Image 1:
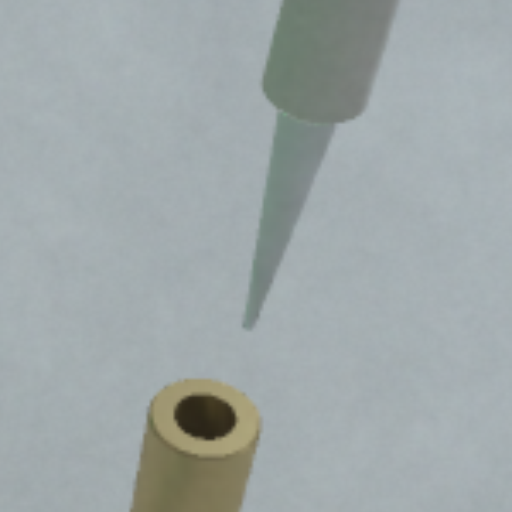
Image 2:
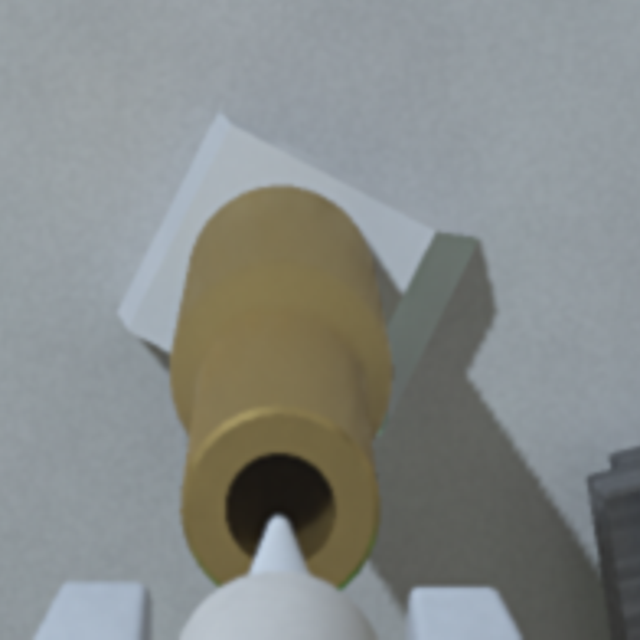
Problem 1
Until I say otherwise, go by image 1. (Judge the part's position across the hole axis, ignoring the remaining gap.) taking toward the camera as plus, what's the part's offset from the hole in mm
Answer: -0.9 mm
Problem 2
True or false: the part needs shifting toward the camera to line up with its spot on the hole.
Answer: True
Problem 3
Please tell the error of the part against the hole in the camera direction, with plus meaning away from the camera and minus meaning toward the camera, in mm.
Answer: +0.9 mm
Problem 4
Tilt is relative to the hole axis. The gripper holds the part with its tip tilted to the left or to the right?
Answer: The tip is tilted to the left.
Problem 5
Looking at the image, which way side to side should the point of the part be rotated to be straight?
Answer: Right
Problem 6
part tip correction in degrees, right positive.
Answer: 2
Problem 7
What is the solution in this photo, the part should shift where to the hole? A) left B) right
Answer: A
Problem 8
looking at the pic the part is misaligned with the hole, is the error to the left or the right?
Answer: to the right
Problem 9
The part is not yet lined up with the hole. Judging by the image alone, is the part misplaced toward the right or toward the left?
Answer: Toward the right
